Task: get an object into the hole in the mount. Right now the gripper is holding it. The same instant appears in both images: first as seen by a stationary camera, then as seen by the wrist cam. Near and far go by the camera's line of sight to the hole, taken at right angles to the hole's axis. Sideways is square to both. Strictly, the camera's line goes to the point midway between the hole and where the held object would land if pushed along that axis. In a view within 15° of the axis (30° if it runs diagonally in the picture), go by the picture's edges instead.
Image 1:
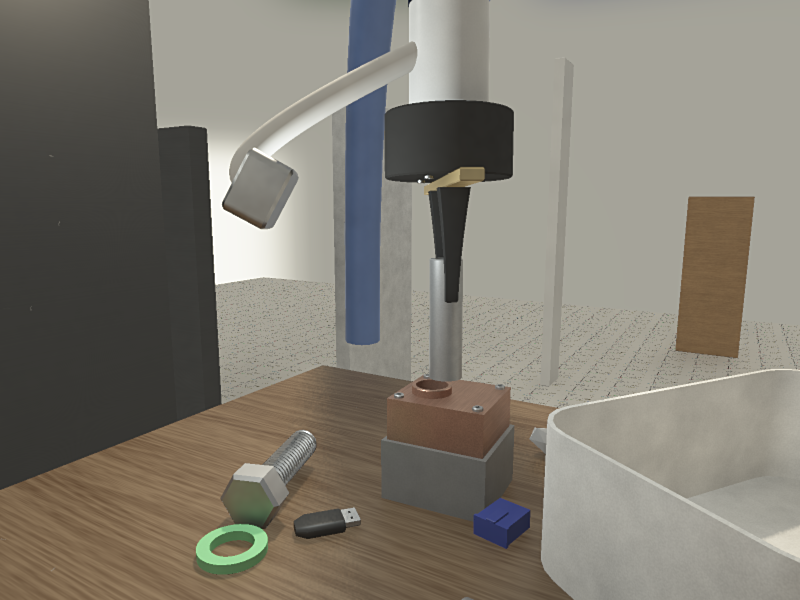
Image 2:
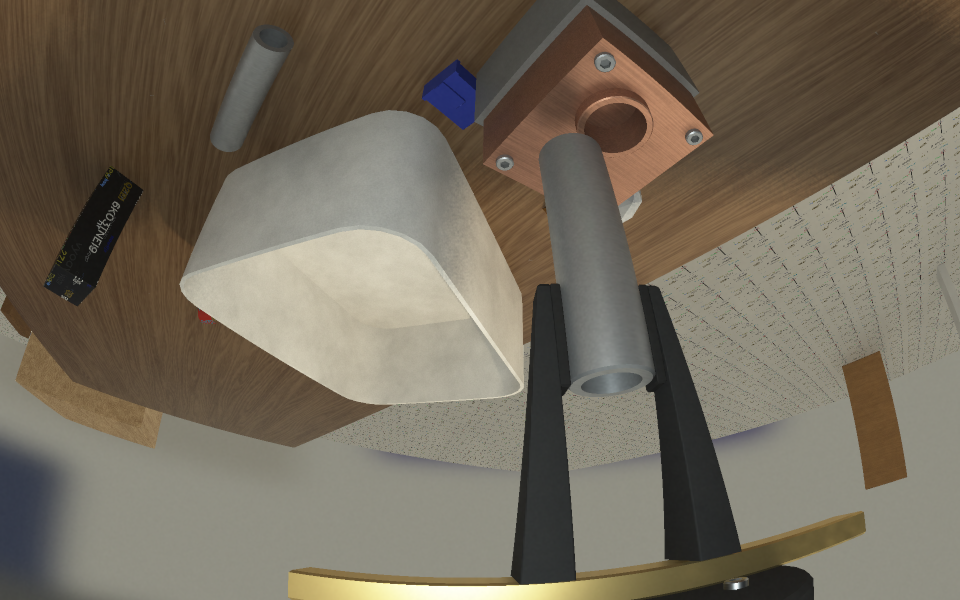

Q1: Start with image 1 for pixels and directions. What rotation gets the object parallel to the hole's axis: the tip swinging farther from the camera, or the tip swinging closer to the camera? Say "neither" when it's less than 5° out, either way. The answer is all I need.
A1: neither
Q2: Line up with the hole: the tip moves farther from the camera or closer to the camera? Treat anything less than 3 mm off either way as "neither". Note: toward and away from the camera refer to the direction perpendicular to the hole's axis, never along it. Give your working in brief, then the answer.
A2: Image 1: tip at (445, 377), hole at (432, 384)
Image 2: tip at (570, 157), hole at (615, 129)
Let g be the gap along the axis, d the offset away from image 1's camera, and s the offset to the right in image 1
s ≈ 8.1 mm
In image 1 it looks 4.6 mm out along the axis: 0.95 g + 0.31 d = 4.6
In image 2 it looks -15.9 mm across the axis (right is positive): 0.8 d - 0.6 s = -15.9
Solving: g = 9.3 mm, d = -13.8 mm
So: Farther
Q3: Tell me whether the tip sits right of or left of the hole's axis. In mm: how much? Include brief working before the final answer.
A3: Tip at (445, 377), hole at (432, 384)
Gap along the axis ≈ 9.4 mm
Pushed straight in, it lands at (445, 392)
Its miss has a component of 13.3 px right
Scale that way ≈ 1.64 px/mm
Offset = 13.3 / 1.64 = 8.1 mm
So: Right, 8.1 mm
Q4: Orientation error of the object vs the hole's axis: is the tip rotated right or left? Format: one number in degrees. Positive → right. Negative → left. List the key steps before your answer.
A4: Tip at (445, 377)
30 mm back along its center line: (445, 327)
If it were straight, that would be at (446, 327)
The difference has a component of 0.5 px left
At about 1.7 px/mm, that's 0.5 / 1.7 = 0.3 mm
Its tail end leans asin(0.3 / 30) = 1° that way, so its tip points right
So: 1
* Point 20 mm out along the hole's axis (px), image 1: (432, 353)
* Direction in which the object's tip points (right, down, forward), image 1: [0.00, 0.99, 0.13]
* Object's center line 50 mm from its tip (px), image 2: (599, 300)
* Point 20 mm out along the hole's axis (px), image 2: (628, 171)
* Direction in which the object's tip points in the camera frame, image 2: [0.00, -0.88, 0.48]
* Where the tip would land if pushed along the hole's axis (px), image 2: (567, 138)
